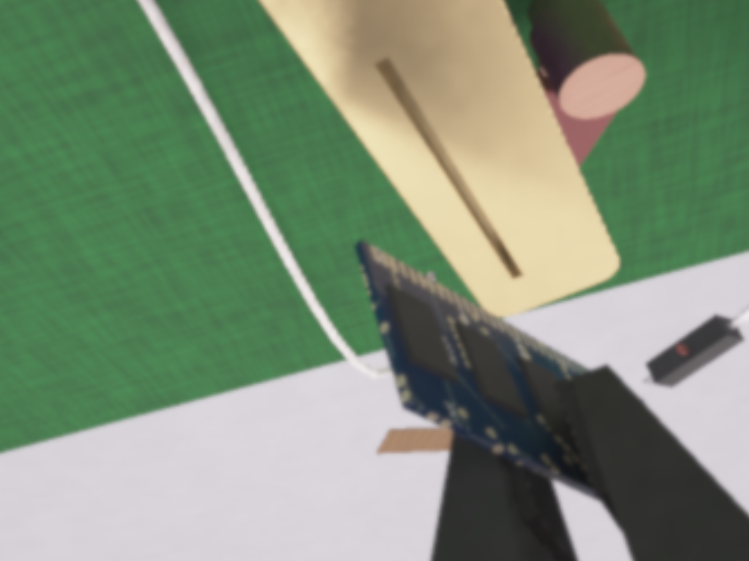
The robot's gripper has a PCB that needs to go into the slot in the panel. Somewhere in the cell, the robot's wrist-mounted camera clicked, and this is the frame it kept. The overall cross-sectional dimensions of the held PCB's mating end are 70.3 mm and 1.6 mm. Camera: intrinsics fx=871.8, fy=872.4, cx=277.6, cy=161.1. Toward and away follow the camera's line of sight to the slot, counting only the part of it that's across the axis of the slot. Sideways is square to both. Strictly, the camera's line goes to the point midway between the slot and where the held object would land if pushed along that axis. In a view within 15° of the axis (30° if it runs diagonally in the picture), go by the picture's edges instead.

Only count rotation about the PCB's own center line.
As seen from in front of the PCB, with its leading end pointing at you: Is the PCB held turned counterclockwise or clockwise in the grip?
clockwise

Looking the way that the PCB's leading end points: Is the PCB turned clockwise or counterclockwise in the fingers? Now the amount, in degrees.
21 deg counterclockwise

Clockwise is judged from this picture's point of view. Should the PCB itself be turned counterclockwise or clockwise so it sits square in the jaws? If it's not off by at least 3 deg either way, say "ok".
clockwise
